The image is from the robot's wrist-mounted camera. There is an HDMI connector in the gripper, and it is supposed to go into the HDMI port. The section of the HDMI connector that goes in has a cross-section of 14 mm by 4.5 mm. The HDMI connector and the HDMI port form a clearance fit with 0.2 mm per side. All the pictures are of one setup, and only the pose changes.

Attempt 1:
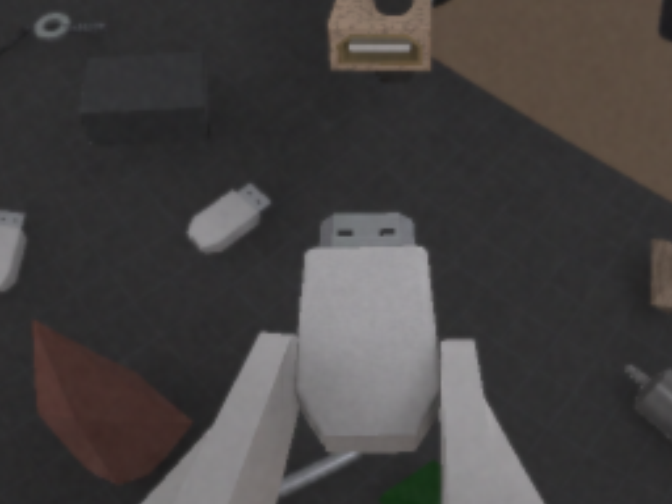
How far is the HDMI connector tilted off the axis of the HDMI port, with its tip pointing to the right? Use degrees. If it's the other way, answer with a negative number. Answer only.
-5

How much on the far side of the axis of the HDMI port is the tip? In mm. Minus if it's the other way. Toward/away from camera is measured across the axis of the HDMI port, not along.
14.9

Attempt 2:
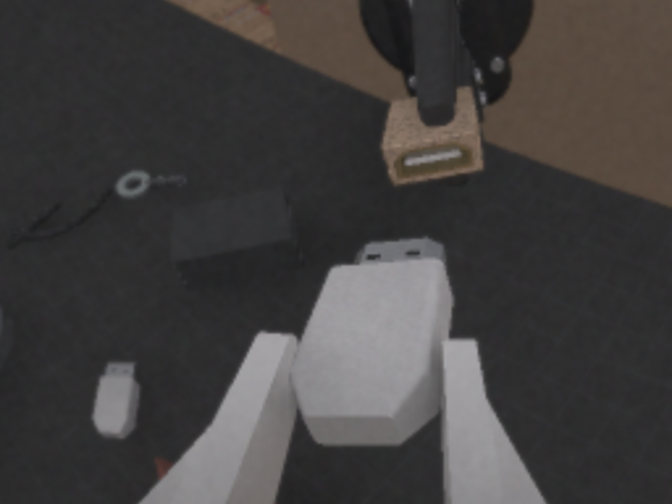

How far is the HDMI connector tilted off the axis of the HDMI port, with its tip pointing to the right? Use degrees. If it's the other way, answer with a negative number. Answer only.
4

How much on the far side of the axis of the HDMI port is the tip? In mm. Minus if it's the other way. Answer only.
1.6

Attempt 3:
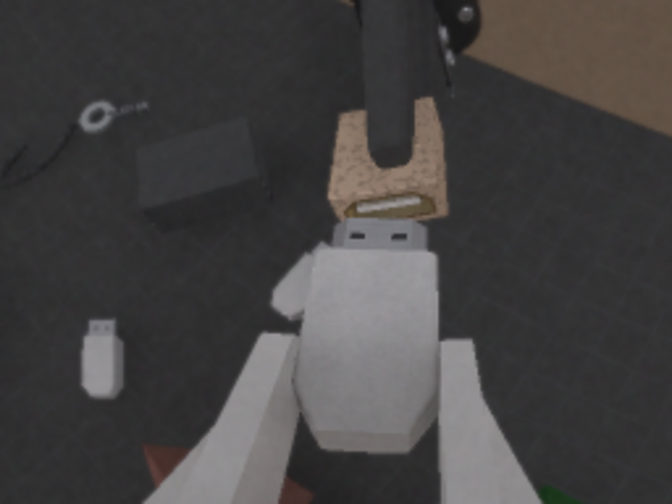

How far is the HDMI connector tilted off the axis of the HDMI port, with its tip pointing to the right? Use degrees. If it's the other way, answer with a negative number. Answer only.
1

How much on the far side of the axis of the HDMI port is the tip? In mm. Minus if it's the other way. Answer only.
-5.2

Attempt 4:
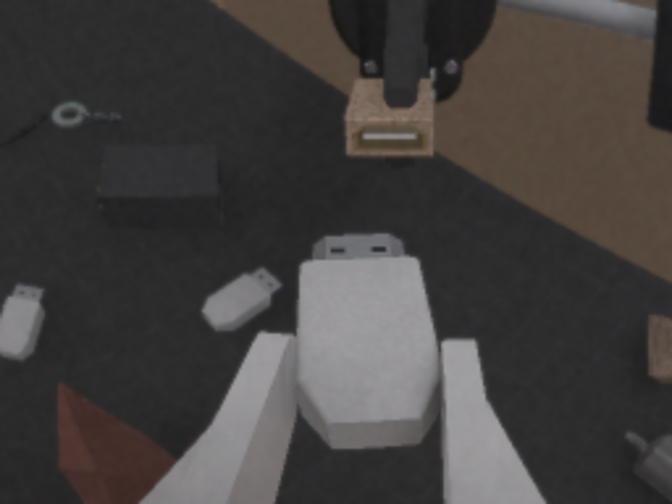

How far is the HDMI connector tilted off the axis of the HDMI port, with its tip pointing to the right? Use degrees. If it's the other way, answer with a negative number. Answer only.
-8

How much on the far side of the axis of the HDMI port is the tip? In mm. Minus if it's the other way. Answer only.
0.6

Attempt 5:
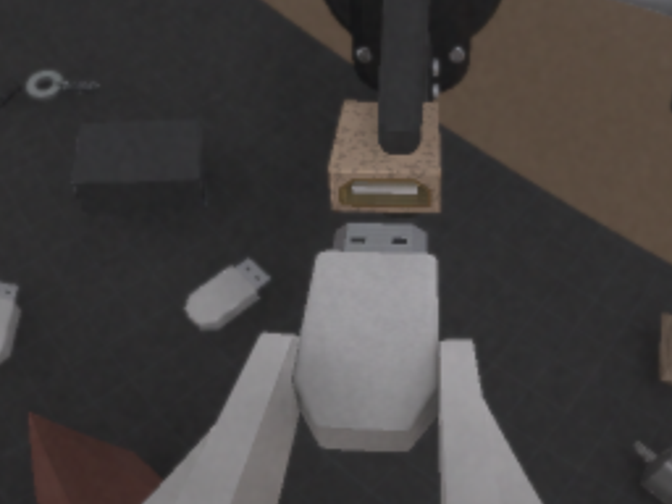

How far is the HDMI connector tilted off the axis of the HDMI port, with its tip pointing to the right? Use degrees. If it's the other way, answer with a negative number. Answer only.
0

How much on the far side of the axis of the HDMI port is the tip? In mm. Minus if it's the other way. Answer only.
0.0

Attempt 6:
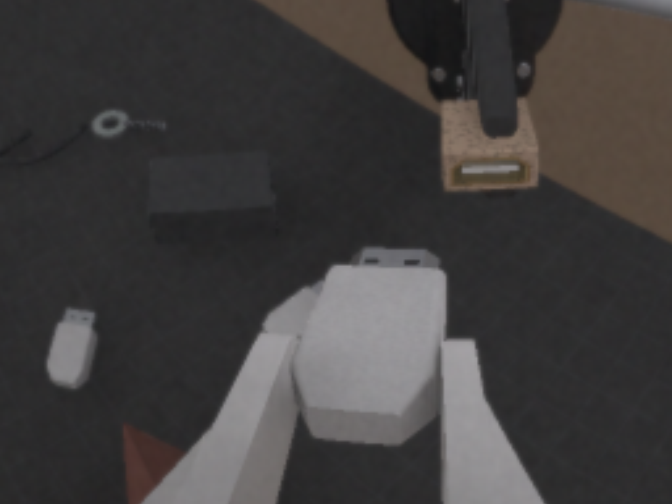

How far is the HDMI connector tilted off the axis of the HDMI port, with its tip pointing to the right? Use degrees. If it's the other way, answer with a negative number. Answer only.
2

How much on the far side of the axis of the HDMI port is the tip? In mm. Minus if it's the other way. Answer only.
0.8

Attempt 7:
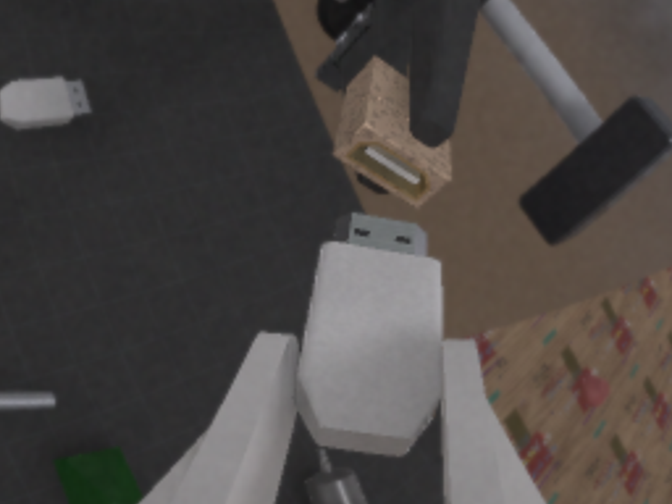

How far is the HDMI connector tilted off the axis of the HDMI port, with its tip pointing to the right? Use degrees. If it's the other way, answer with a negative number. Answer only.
0

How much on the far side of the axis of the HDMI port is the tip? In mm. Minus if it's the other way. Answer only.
1.4

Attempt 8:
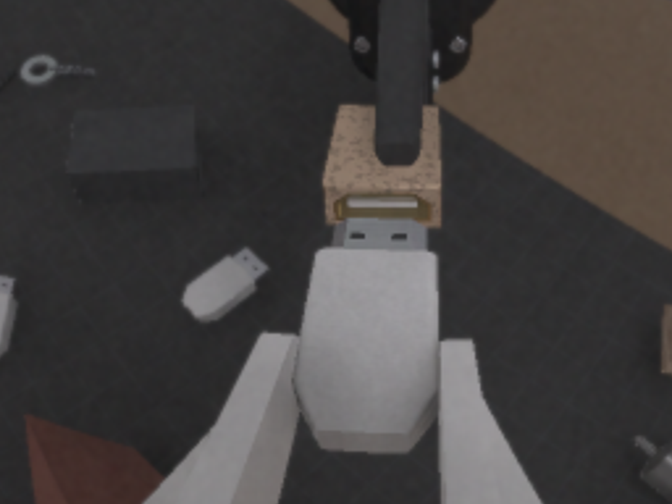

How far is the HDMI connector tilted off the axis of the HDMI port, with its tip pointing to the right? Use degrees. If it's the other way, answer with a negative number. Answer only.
0

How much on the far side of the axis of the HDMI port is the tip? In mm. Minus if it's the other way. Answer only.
0.0
